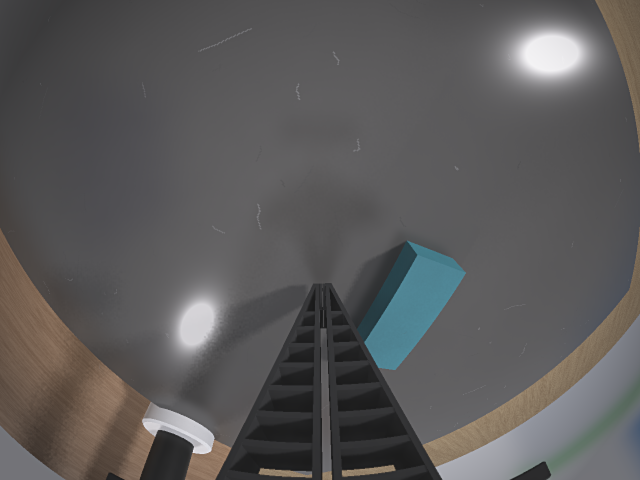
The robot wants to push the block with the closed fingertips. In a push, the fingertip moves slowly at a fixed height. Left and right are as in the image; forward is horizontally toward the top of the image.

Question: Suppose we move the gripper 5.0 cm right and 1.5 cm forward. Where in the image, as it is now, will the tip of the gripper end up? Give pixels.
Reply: (426, 264)

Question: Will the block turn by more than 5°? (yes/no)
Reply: yes
